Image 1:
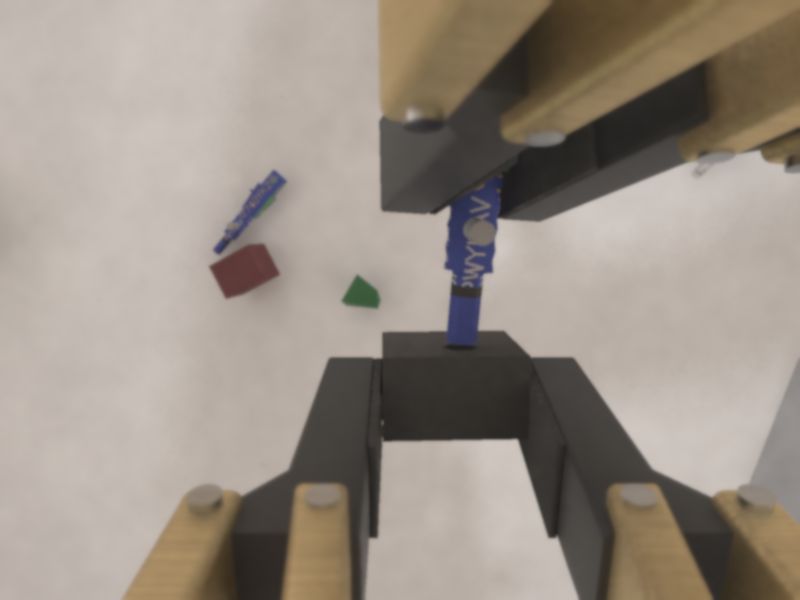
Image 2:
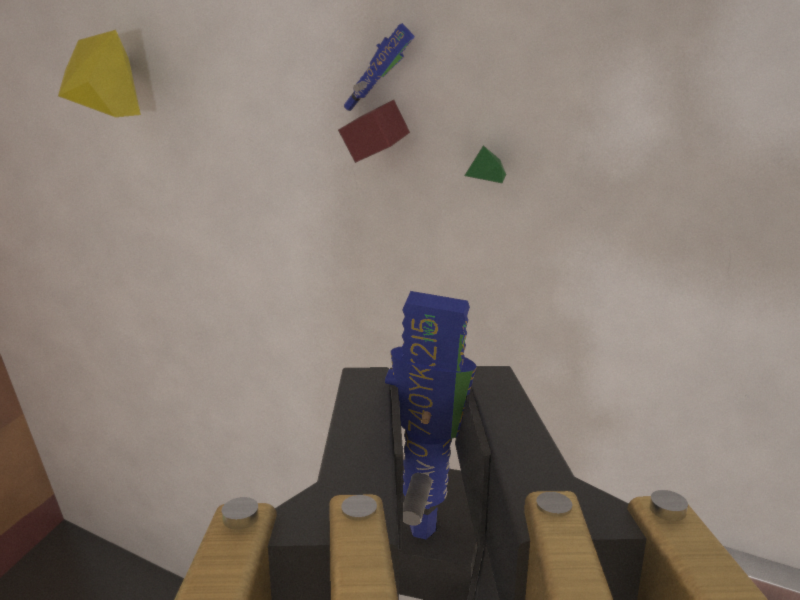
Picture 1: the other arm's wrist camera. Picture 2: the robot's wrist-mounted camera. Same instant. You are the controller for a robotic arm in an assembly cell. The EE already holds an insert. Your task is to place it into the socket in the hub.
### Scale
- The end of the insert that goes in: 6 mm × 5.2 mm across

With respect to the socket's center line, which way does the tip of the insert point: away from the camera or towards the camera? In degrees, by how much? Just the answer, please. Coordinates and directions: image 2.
3° away
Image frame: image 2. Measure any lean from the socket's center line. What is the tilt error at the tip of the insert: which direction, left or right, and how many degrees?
Left, 4°
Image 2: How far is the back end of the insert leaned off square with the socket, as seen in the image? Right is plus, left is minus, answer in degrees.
4°
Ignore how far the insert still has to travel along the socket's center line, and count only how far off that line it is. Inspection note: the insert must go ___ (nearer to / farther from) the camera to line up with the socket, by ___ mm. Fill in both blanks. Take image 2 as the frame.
Farther from, 2.6 mm
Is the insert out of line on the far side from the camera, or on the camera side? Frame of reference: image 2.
On the camera side, 2.6 mm.
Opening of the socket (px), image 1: (460, 346)
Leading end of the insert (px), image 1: (461, 341)
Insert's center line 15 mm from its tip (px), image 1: (468, 264)
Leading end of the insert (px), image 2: (422, 528)
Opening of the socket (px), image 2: (425, 523)
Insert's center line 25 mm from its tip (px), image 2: (427, 454)
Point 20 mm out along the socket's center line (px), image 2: (422, 462)
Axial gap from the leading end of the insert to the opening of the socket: 1.6 mm
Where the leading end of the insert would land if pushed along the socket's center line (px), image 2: (422, 533)
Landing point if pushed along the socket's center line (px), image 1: (461, 349)
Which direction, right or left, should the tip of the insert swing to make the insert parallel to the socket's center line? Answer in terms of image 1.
Right
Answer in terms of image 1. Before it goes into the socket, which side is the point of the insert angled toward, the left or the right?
It's angled toward the left.
